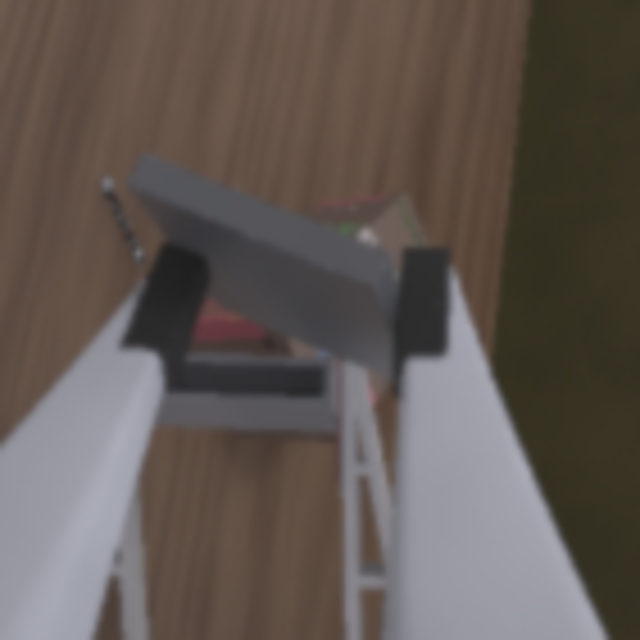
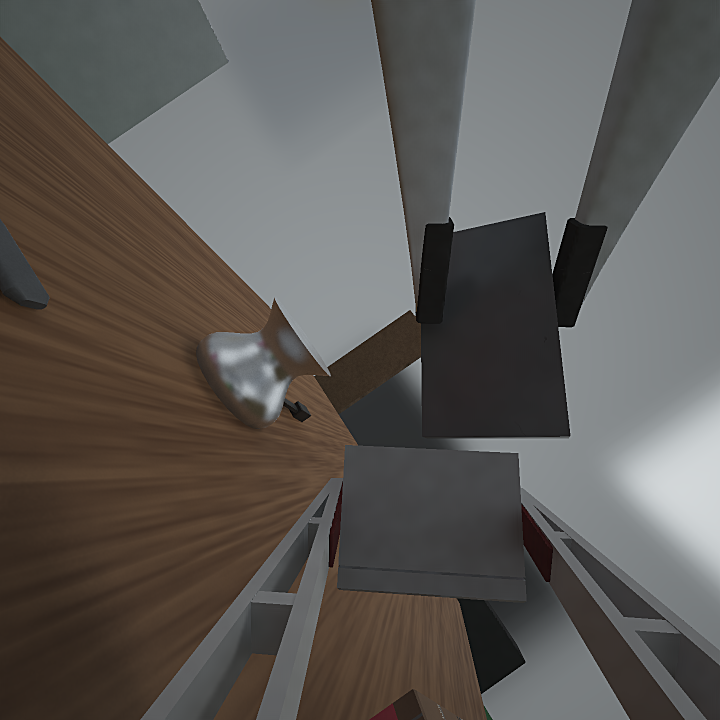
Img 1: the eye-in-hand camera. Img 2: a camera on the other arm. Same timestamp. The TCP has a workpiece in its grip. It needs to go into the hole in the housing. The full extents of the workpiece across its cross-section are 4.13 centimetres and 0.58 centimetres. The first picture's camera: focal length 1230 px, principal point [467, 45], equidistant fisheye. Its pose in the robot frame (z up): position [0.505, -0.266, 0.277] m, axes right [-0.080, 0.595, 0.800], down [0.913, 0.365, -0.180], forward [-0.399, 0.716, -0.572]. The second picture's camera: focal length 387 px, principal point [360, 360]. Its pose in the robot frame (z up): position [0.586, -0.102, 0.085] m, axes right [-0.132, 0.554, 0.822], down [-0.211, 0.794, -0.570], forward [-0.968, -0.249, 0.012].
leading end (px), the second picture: [492, 437]

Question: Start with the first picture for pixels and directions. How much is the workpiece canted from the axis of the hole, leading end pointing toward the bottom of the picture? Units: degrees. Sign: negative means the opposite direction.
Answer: 1

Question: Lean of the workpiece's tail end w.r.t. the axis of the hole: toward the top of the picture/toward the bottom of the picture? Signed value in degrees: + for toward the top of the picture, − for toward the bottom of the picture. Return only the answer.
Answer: 1

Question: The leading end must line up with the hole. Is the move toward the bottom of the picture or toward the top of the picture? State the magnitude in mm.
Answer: 8.7 mm down
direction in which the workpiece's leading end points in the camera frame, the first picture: [0.02, 0.46, 0.89]

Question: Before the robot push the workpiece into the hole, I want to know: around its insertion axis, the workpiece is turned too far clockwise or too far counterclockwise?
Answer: Too far clockwise
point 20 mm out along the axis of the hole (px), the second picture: [428, 379]

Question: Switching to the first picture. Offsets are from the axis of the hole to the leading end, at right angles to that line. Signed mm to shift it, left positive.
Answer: 19.9 mm

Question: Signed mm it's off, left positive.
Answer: -19.9 mm
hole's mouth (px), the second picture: [428, 449]
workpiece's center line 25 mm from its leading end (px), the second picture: [487, 357]

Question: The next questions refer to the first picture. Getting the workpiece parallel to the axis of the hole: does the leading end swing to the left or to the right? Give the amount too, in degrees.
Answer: 1° left
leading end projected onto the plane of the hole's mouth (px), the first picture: [319, 339]
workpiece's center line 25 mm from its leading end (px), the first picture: [298, 301]
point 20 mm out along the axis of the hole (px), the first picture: [201, 357]
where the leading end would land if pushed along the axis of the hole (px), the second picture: [492, 453]
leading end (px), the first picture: [317, 334]
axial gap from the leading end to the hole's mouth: 4.7 mm
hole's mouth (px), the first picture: [221, 378]

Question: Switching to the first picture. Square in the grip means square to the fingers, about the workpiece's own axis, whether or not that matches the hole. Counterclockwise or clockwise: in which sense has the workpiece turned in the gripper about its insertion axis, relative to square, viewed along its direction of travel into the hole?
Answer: Clockwise
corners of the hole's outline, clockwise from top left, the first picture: [124, 358], [324, 365], [323, 397], [121, 389]

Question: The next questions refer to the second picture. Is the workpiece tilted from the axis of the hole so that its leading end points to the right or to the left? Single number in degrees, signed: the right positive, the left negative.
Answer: 1

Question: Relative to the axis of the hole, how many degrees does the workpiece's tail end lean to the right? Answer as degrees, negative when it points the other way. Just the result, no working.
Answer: -1
